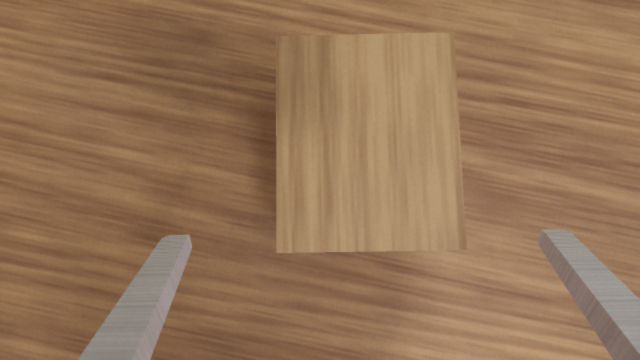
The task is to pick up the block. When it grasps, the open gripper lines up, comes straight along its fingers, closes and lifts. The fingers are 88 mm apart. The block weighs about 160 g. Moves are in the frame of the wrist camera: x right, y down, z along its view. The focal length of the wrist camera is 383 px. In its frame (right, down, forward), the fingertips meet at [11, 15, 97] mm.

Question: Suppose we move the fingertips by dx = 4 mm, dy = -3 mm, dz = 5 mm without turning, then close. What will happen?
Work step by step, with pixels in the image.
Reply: Open fingertips: [210, 225] and [543, 220]
Their height above the table: 84 mm
Way in: clear.
Between the pads: nothing. They close 11 mm short of it.
Answer: The fingers miss it, and close on air.

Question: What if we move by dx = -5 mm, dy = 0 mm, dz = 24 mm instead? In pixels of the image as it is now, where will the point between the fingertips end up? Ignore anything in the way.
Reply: [340, 226]
